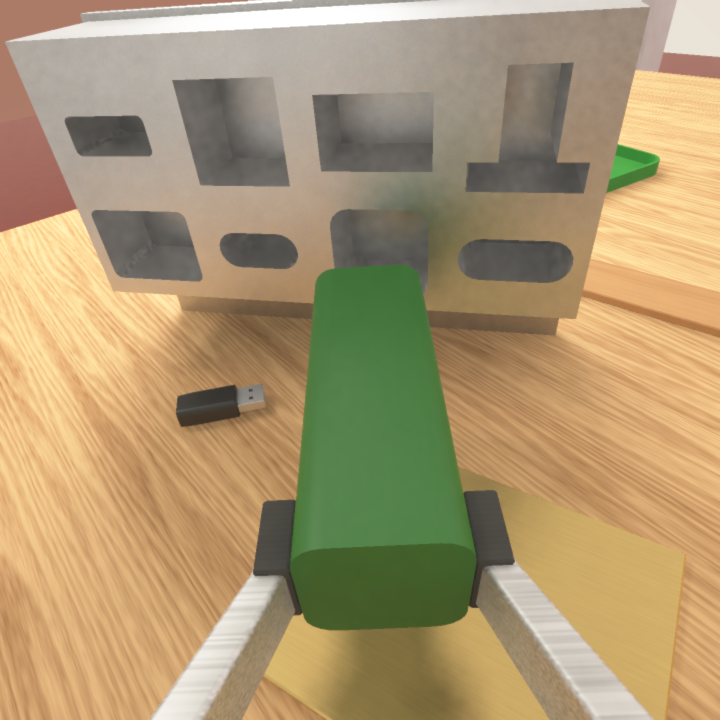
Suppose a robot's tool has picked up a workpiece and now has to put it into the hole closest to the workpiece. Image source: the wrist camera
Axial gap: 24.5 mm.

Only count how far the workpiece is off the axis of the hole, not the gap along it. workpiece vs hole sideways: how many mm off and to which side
3.3 mm, right

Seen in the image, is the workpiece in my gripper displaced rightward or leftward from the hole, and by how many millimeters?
Rightward, 3.3 mm

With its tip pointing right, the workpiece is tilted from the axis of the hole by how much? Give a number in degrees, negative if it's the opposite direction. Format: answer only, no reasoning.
-12.6

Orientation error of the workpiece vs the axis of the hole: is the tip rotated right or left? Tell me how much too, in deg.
Left, 12.6 degrees

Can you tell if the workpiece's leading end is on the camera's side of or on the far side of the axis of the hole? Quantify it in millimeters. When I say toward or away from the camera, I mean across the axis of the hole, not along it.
Far side, 8.5 mm
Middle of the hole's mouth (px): (379, 256)
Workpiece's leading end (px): (369, 311)
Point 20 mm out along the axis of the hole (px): (369, 282)
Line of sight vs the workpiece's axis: 35.1 degrees
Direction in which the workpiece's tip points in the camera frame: [-0.02, -0.65, 0.76]
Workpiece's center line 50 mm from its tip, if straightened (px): (335, 407)
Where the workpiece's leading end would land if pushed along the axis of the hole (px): (381, 276)
